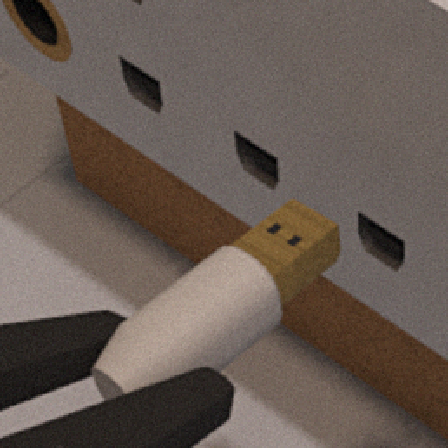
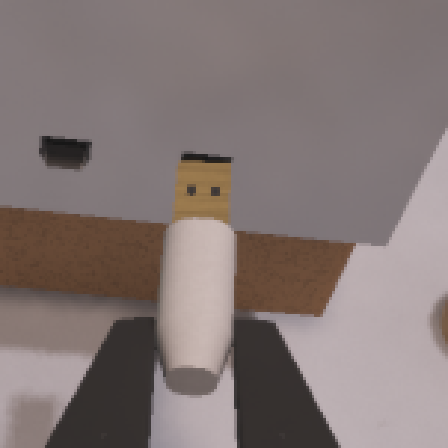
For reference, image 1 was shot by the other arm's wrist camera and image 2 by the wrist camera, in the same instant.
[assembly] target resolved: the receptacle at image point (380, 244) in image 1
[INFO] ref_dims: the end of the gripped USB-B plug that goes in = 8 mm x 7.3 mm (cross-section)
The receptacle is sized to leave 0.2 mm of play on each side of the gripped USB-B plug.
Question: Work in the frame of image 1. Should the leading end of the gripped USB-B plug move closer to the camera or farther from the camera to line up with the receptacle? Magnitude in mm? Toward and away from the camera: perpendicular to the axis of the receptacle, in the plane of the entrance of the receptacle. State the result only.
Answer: 9.2 mm farther
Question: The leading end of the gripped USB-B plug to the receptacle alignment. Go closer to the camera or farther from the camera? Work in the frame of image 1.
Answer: Farther
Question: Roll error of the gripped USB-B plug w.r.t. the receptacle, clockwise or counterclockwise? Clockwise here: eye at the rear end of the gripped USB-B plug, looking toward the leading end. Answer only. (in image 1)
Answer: Counterclockwise
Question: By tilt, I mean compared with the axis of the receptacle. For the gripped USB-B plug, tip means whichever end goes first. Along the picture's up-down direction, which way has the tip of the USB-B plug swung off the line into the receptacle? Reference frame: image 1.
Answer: Downward
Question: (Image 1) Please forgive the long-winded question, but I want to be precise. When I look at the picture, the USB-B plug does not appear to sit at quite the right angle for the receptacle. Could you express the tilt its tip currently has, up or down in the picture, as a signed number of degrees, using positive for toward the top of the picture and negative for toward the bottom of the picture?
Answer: -2°
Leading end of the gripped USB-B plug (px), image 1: (319, 231)
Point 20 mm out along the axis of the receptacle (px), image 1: (282, 332)
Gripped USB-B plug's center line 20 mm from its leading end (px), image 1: (205, 320)
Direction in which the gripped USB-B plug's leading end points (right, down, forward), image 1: [0.64, -0.60, 0.48]
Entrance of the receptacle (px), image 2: (204, 169)
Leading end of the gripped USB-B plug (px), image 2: (204, 177)
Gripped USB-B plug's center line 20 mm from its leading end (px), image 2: (197, 286)
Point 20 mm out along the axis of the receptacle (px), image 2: (201, 269)
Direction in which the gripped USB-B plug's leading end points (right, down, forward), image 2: [0.05, -0.79, 0.61]
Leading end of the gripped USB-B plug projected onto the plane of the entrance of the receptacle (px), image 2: (206, 124)
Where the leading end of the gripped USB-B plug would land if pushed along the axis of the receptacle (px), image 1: (373, 184)
